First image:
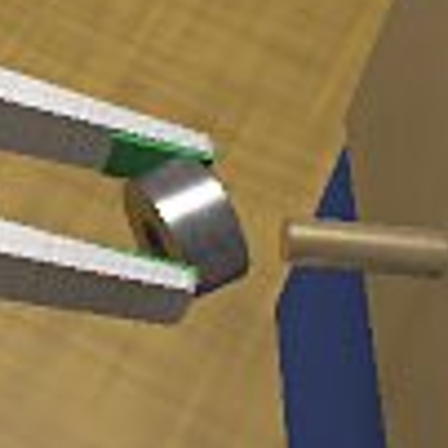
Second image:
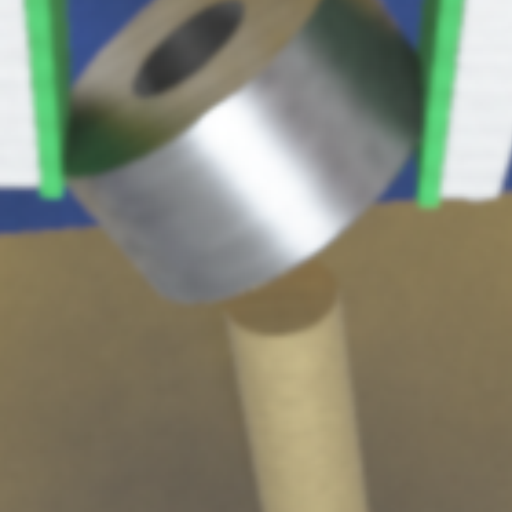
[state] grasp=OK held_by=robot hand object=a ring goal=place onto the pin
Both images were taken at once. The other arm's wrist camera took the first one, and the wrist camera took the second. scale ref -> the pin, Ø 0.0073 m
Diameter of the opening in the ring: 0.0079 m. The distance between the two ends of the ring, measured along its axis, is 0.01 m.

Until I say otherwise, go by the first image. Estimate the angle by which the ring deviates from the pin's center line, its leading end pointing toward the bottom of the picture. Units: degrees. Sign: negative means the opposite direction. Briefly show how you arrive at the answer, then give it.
Leading end at [213, 215]
10 mm back along its center line: [154, 242]
If it were straight, that would be at [146, 209]
The difference has a component of 32.3 px toward the bottom of the picture
At about 6.69 px/mm, that's 32.3 / 6.69 = 4.8 mm
Its rear end leans asin(4.8 / 10) = 29° that way, so its leading end points toward the top of the picture
Answer: -29
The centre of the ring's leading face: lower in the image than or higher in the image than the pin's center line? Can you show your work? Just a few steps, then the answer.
Leading end at [213, 215], pin at [285, 239]
Gap along the axis ≈ 10.8 mm
Pushed straight on, it lands at [287, 222]
Its miss has a component of 17.3 px toward the top of the picture
Scale that way ≈ 6.7 px/mm
Offset = 17.3 / 6.7 = 2.6 mm
Answer: higher
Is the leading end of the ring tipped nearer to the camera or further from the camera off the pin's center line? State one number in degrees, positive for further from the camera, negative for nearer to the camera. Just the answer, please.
10
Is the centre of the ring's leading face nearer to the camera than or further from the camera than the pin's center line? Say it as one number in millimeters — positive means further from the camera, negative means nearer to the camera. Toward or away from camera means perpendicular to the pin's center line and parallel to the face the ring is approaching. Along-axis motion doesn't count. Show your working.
The first image: leading end at [213, 215], pin at [285, 239]
The second image: leading end at [290, 179], pin at [281, 294]
Let g be the gap along the axis, d the offset away from the first image's camera, and s the offset downward in the first image
s ≈ -2.6 mm
In the first image it looks 10.4 mm out along the axis: 0.97 g + 0.23 d = 10.4
In the second image it looks 1.6 mm across the axis (right is positive): 0.68 d - 0.74 s = 1.6
Solving: g = 10.8 mm, d = -0.5 mm
Answer: -0.5
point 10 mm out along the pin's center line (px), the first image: [217, 233]
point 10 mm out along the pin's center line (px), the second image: [261, 170]
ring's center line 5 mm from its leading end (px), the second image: [239, 114]
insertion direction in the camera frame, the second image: [0.11, 0.59, 0.80]
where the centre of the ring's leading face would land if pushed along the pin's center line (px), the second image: [310, 314]
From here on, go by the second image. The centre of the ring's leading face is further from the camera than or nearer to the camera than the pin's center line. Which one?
nearer
